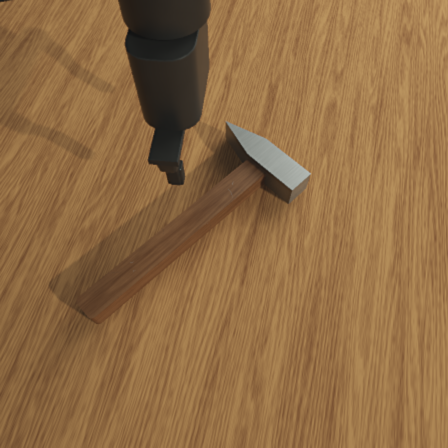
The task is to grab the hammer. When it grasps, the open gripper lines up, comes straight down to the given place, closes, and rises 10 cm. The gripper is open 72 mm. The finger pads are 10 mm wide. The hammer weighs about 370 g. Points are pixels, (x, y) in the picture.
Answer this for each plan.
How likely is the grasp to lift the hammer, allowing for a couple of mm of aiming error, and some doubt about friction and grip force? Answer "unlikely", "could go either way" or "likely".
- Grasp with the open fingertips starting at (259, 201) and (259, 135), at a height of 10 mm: likely
